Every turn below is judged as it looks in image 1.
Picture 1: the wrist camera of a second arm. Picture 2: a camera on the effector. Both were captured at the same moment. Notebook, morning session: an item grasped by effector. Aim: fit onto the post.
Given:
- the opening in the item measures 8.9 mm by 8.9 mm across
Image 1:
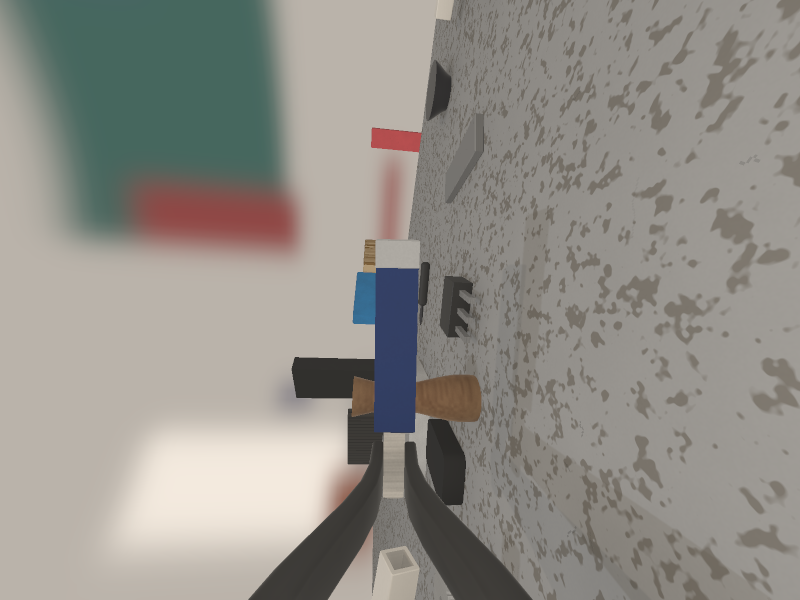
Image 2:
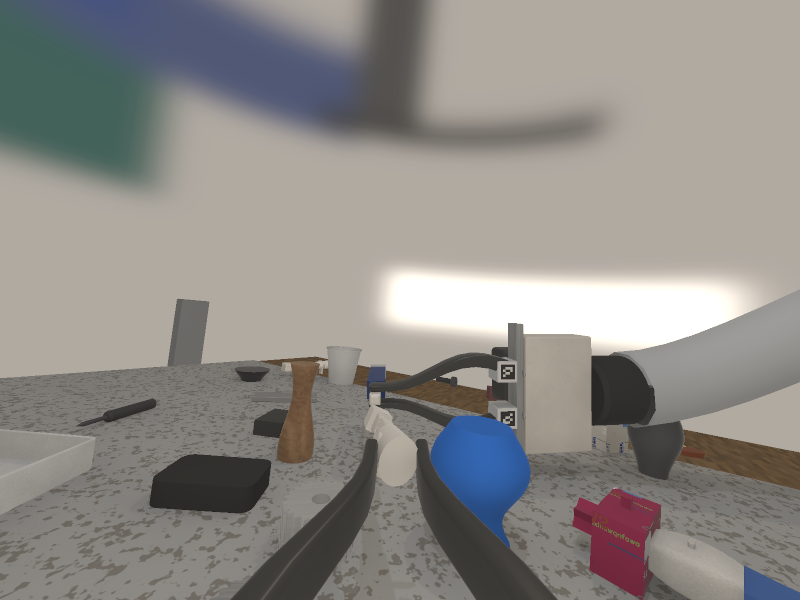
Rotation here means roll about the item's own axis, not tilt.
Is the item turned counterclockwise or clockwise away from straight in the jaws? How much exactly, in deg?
counterclockwise, 24 degrees

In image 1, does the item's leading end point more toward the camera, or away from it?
toward
